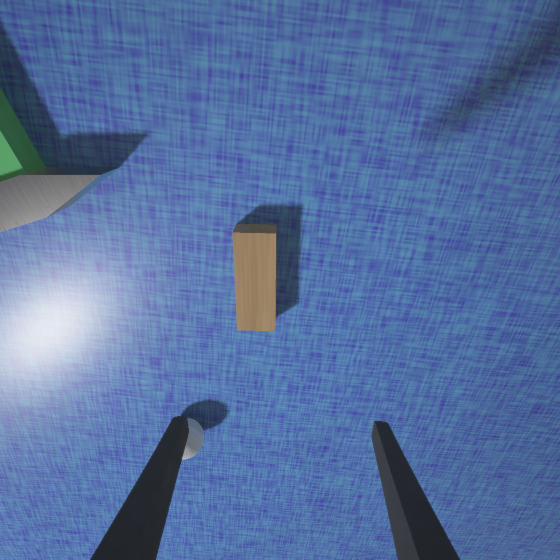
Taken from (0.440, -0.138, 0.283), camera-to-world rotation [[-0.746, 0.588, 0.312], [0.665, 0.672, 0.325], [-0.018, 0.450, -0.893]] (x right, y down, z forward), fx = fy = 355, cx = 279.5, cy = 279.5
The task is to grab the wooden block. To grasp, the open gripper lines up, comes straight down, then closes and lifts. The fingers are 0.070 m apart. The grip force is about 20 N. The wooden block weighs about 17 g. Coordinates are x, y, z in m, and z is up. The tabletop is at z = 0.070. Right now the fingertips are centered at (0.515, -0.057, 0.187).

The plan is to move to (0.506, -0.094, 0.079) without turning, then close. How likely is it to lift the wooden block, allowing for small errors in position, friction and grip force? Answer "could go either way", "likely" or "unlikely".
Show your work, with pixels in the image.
Open fingertips: (196, 240) and (310, 243)
Their height above the table: 0.009 m
Way in: clear.
The fingers overlap it by 0.007 m from their tips.
Width at the pads: 0.024 m
Once gripped, the pads press on it head-on.
Weight: about 17 g
Center of mass: (256, 279), 0.026 m horizontally from the middle of where it's gripped
The pads can hold that.
Answer: likely

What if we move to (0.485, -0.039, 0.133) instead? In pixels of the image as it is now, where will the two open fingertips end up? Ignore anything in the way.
(279, 329) and (418, 332)

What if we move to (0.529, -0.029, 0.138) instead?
(231, 390) and (360, 393)

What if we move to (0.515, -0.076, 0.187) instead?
(150, 396) and (343, 400)

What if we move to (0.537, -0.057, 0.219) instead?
(116, 535) and (335, 542)

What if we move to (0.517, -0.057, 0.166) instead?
(196, 386) and (357, 390)

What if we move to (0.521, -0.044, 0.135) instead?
(223, 362) and (355, 365)

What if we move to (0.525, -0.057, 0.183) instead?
(173, 427) and (349, 431)

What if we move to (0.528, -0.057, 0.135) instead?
(195, 355) and (329, 358)
